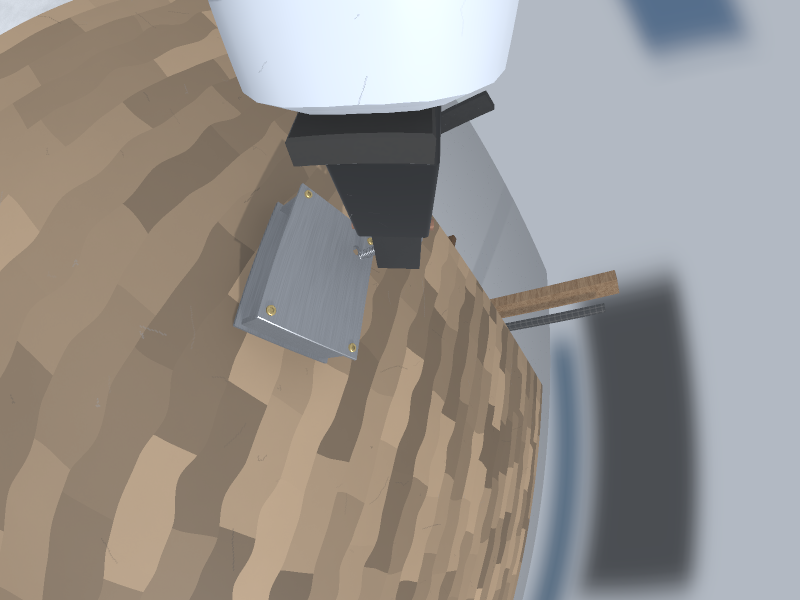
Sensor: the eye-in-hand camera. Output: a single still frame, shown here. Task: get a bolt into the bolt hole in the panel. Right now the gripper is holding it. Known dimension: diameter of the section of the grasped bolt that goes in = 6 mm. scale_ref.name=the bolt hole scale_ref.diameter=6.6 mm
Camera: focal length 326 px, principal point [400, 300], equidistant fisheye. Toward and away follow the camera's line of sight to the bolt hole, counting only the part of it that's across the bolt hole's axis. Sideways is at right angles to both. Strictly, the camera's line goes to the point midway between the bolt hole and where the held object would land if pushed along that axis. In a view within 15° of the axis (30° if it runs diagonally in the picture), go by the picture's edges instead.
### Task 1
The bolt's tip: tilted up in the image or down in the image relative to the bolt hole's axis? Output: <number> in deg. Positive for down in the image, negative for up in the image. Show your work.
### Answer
Tip at [361, 255]
10 mm back along its center line: [373, 250]
If it were straight, that would be at [373, 250]
The difference has a component of 0.0 px up in the image
At about 1.68 px/mm, that's 0.0 / 1.68 = 0.0 mm
Its back end leans asin(0.0 / 10) = 0° that way
Answer: 0
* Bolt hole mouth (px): [356, 250]
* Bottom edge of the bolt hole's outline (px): [358, 255]
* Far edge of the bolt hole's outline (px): [359, 248]
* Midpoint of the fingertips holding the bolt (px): [399, 245]
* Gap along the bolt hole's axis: 1.8 mm
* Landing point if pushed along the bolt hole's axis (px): [359, 256]
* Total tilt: 0 degrees
